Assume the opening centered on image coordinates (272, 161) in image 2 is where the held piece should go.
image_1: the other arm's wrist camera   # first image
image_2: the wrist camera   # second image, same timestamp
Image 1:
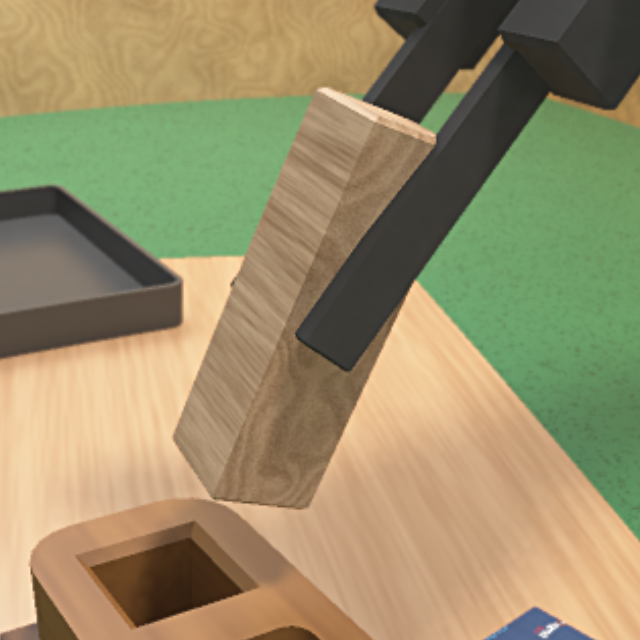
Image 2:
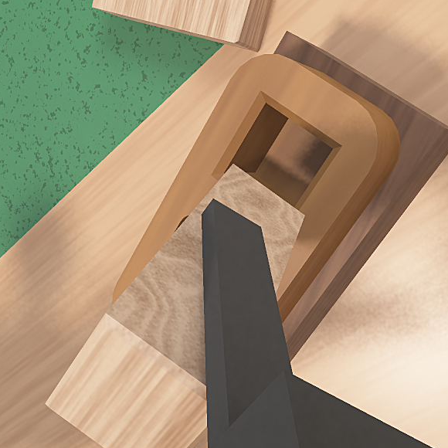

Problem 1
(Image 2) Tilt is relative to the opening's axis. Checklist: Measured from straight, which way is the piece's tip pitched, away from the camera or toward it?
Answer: The tip is pitched 12° away from the camera.
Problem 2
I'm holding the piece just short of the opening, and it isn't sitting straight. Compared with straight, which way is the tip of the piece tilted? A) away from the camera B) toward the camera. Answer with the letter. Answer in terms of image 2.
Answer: A
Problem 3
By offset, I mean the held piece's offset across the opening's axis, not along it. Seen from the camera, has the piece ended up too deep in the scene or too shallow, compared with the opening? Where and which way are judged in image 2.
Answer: Too shallow
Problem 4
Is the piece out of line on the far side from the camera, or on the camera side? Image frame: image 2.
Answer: On the camera side, 2 mm.
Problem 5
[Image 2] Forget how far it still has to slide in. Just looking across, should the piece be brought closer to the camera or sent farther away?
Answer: farther away
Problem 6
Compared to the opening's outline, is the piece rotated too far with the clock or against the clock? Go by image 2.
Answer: with
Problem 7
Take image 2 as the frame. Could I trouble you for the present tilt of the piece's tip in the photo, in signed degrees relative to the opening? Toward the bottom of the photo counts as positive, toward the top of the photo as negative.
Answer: -17°
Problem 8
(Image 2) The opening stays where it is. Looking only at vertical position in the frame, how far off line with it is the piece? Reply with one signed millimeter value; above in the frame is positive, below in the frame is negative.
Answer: -13 mm
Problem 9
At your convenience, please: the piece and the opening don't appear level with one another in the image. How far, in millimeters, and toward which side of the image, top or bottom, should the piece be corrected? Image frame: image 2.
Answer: Toward the top, 13 mm
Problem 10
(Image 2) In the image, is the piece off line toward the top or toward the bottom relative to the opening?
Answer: Toward the bottom
